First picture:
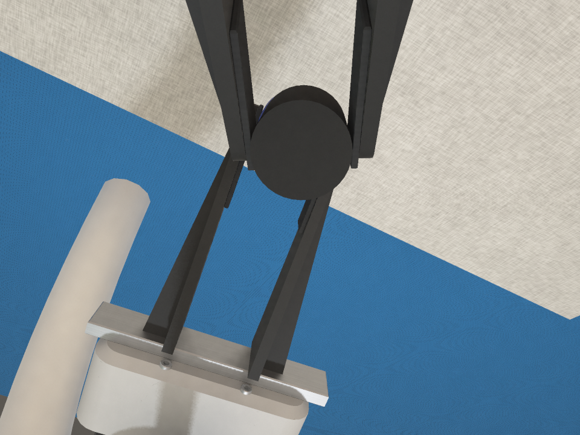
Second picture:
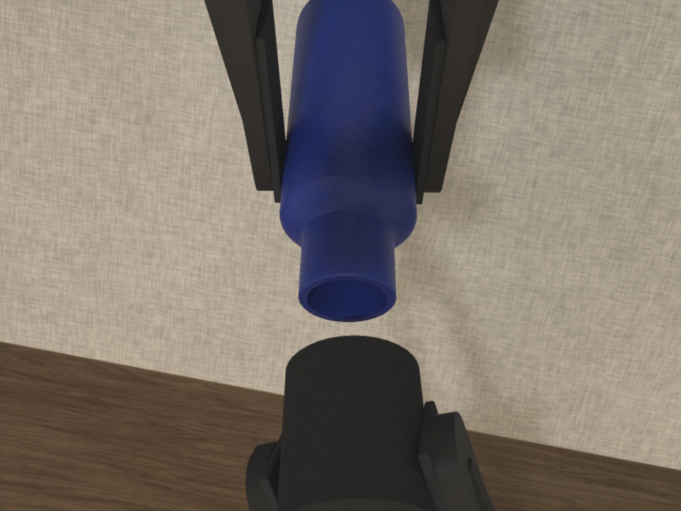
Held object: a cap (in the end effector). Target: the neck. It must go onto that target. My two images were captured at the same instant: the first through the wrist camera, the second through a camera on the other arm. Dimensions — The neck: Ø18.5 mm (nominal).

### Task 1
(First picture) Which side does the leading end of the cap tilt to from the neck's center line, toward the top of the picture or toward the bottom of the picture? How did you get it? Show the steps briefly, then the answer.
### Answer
Leading end at [303, 128]
20 mm back along its center line: [301, 145]
If it were straight, that would be at [308, 133]
The difference has a component of 11.5 px toward the bottom of the picture
At about 4.11 px/mm, that's 11.5 / 4.11 = 2.8 mm
Its back end leans asin(2.8 / 20) = 8° that way, so its leading end points toward the top of the picture
Answer: up

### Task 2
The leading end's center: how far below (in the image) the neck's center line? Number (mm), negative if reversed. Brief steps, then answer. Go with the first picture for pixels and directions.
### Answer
Leading end at [303, 128], neck at [300, 136]
Gap along the axis ≈ 13.0 mm
Pushed straight on, it lands at [301, 125]
Its miss has a component of 10.9 px toward the top of the picture
Scale that way ≈ 3.28 px/mm
Offset = 10.9 / 3.28 = 3.3 mm
Answer: -3.3

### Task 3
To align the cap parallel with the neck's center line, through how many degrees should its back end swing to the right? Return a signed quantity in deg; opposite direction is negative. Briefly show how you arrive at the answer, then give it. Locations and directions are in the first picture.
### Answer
Leading end at [303, 128]
20 mm back along its center line: [301, 145]
If it were straight, that would be at [308, 133]
The difference has a component of 6.6 px to the left
At about 4.07 px/mm, that's 6.6 / 4.07 = 1.6 mm
Its back end leans asin(1.6 / 20) = 5° that way, so its leading end points to the right
Answer: +5

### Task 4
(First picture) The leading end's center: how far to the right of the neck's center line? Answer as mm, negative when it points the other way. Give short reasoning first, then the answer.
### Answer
Leading end at [303, 128], neck at [300, 136]
Gap along the axis ≈ 13.0 mm
Pushed straight on, it lands at [301, 125]
Its miss has a component of 0.3 px to the right
Scale that way ≈ 3.24 px/mm
Offset = 0.3 / 3.24 = 0.1 mm
Answer: +0.1
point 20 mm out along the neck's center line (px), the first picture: [304, 142]
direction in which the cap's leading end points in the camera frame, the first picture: [0.05, -0.37, 0.93]
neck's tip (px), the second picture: [347, 300]
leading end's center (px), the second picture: [352, 372]
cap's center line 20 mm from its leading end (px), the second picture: [355, 483]
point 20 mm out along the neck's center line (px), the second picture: [345, 404]
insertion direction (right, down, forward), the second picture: [0.02, -0.83, 0.55]
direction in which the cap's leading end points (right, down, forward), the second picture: [-0.01, -0.73, 0.68]
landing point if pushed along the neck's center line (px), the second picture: [352, 308]

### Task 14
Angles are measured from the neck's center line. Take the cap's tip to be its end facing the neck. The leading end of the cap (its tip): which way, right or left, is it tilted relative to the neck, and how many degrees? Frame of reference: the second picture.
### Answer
Left, 2°

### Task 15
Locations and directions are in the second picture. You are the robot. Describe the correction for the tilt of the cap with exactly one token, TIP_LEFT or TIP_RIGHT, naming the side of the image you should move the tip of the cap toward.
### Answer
TIP_RIGHT

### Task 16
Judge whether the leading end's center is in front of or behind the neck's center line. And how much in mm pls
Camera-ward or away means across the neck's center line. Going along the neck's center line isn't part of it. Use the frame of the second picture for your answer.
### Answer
behind, 3.2 mm

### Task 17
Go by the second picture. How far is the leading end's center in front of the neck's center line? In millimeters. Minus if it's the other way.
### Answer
-3.2
